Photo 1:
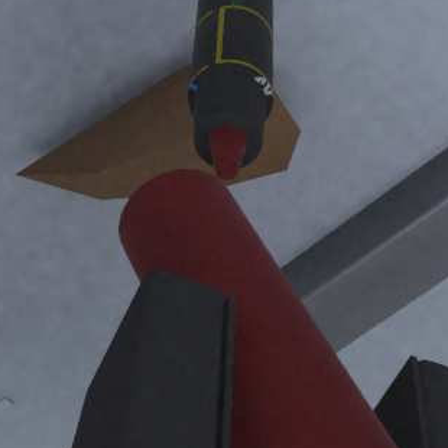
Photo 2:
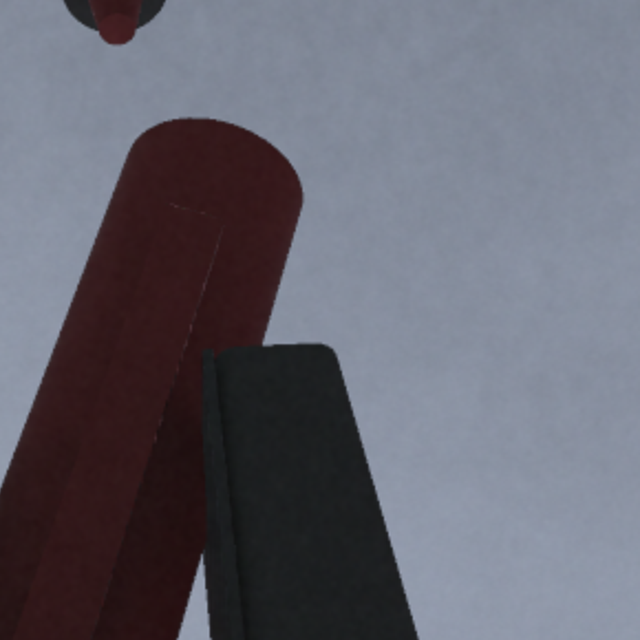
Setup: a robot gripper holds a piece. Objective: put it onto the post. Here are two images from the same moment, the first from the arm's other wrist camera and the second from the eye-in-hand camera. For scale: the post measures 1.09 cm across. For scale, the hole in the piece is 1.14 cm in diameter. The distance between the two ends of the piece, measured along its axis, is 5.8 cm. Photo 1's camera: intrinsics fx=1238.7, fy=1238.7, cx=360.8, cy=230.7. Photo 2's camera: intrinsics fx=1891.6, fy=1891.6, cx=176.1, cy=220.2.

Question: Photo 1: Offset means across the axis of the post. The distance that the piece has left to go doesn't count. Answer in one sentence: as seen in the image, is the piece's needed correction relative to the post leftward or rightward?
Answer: Its needed correction is rightward.

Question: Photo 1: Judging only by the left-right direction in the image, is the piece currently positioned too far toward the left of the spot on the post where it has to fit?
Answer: Yes

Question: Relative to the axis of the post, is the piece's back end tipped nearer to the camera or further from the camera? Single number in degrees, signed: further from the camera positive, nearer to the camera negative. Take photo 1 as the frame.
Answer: -5

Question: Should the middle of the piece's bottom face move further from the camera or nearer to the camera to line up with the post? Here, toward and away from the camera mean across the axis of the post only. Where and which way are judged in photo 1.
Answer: further

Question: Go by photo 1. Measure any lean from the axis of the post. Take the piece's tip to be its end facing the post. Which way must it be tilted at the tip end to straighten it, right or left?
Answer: right

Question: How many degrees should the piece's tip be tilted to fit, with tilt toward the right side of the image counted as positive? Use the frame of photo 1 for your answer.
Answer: 20°
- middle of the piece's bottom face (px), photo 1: (176, 219)
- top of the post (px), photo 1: (226, 170)
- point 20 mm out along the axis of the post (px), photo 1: (221, 258)
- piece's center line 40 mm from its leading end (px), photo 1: (295, 428)
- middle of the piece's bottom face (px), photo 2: (214, 181)
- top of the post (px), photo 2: (117, 29)
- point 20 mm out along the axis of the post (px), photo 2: (125, 160)
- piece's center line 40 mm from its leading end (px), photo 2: (74, 602)
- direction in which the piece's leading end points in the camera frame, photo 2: [0.25, -0.72, 0.65]
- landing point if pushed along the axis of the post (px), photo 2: (199, 54)
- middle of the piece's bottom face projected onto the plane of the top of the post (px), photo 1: (185, 135)
